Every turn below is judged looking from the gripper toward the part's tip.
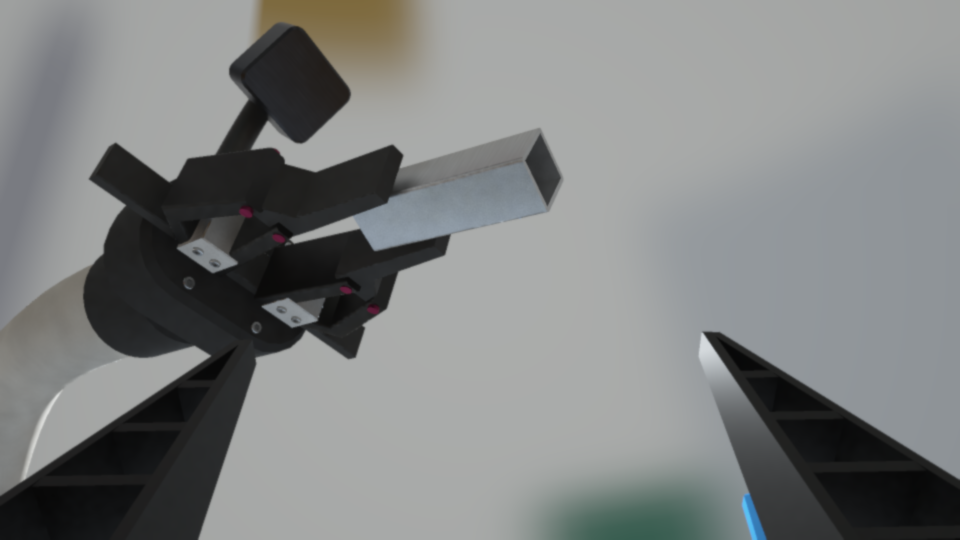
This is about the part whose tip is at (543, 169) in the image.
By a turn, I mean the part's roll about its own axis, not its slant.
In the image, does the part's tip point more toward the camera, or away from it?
Toward

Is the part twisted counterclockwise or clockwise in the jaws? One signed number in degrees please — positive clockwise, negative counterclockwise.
-16.6

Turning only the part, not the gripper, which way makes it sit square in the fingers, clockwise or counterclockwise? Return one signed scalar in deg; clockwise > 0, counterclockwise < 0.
16.6
